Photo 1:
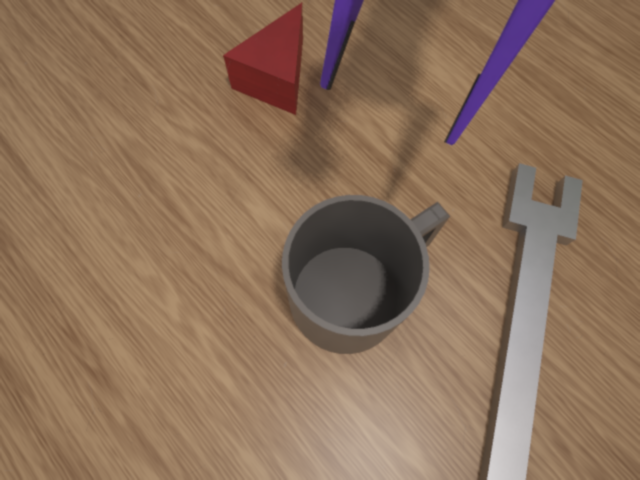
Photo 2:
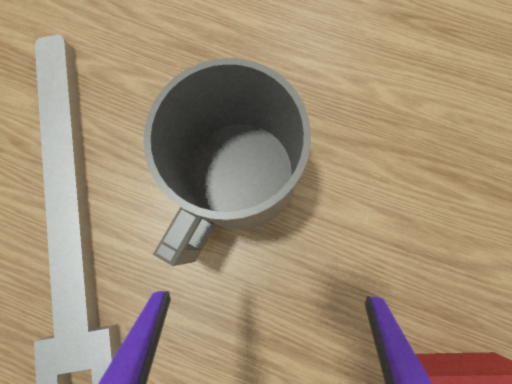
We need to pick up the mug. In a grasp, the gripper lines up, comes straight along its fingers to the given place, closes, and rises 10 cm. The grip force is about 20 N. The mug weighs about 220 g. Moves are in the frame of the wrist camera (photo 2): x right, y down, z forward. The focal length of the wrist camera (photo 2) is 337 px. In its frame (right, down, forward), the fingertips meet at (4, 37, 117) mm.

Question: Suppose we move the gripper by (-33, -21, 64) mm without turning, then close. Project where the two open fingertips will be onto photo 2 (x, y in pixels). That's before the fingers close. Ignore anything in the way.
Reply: (139, 220) and (265, 222)

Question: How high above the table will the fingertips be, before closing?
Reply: 62 mm

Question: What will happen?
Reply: It's held firmly, and lifts cleanly.
